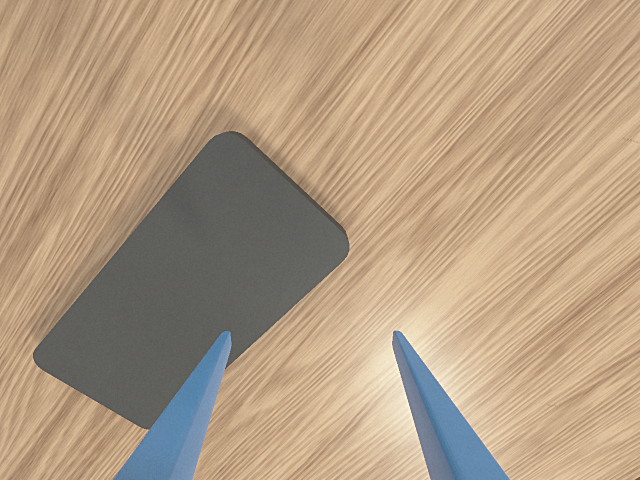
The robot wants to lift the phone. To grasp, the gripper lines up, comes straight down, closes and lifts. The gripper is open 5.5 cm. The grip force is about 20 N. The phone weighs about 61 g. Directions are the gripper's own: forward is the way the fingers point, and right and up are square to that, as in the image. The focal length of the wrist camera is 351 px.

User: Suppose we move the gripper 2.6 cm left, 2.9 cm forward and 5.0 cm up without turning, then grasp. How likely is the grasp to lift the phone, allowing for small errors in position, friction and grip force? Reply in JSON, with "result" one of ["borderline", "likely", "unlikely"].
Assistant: {"result": "unlikely"}

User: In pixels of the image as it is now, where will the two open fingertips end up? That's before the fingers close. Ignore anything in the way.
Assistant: (163, 172) and (315, 173)

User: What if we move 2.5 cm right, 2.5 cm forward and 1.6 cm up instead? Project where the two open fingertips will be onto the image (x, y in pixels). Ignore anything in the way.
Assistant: (305, 263) and (445, 263)
